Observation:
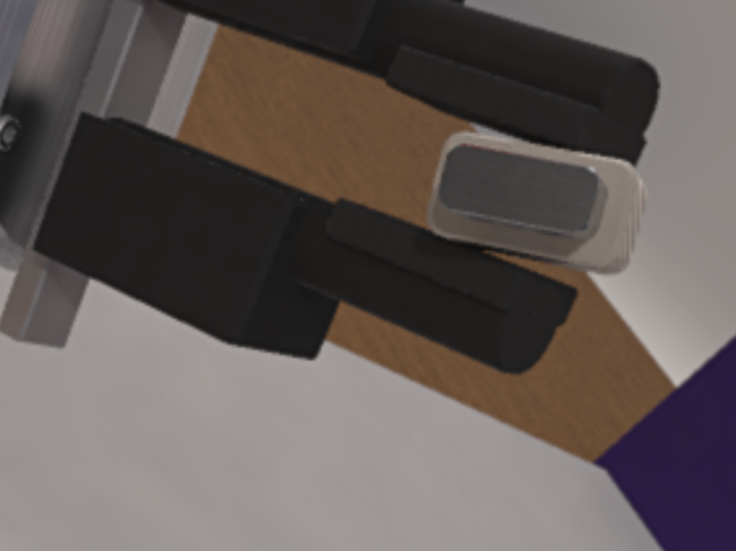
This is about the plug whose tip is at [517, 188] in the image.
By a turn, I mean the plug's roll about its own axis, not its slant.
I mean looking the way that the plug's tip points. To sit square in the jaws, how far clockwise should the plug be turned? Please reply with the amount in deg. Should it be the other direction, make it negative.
-9.4
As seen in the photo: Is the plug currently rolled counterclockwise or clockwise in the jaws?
Counterclockwise
